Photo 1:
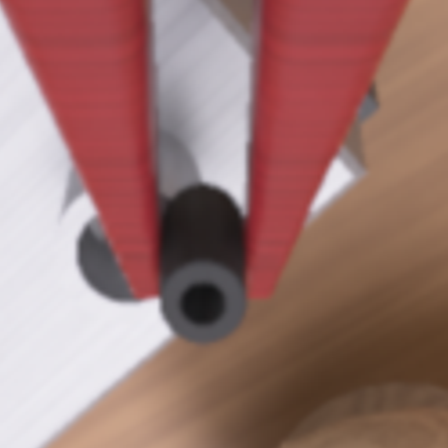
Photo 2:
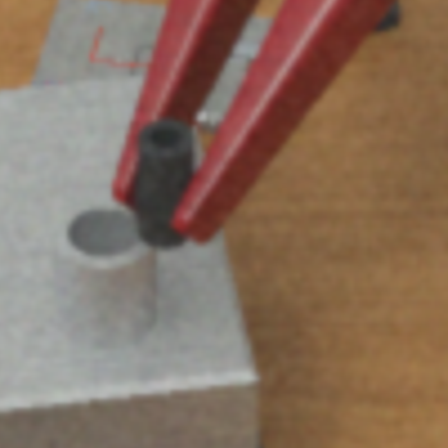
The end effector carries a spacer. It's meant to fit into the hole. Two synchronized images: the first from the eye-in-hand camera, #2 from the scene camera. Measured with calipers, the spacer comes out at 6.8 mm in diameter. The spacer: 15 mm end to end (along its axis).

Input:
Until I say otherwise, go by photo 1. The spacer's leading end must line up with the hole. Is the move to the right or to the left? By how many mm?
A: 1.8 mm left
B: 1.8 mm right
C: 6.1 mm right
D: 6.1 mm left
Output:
D
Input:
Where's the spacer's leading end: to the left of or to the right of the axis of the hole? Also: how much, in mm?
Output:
right, 6.1 mm
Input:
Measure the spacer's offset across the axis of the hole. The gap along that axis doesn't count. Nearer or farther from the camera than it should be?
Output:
nearer
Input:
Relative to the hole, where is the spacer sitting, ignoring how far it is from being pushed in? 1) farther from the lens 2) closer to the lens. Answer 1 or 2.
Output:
2
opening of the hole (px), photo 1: (126, 255)
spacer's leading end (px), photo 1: (202, 222)
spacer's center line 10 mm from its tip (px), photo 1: (202, 276)
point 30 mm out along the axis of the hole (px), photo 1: (103, 438)
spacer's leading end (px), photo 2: (164, 230)
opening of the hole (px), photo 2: (104, 232)
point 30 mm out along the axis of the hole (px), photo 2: (99, 37)
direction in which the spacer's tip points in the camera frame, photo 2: [-0.01, 0.69, 0.73]
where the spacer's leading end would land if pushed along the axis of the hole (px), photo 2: (164, 236)
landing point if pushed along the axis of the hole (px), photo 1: (203, 217)
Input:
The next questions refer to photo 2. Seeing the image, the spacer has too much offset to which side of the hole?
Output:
The right
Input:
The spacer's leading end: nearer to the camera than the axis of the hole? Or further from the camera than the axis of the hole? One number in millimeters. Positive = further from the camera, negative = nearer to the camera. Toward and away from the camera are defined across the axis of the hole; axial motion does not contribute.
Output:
-1.0
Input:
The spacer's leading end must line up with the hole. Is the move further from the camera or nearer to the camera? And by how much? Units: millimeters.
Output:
further, 1.0 mm
